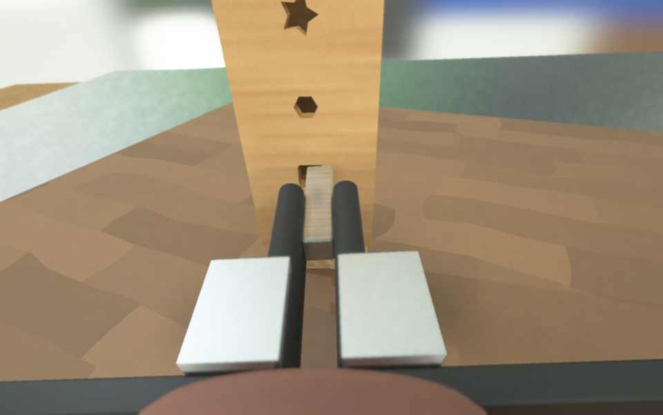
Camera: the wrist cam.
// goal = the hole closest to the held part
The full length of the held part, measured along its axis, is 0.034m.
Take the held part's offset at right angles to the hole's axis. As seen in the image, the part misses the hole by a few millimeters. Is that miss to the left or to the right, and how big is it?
To the right, 3.1 mm
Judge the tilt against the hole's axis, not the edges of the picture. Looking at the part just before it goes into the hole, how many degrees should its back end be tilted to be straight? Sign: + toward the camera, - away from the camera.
+7.4°
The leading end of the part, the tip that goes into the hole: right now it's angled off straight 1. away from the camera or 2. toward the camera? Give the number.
2
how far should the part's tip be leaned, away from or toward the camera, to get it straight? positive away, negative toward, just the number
+7.4°
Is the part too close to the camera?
Yes.
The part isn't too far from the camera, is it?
No, it isn't.
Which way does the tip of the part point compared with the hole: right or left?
Left
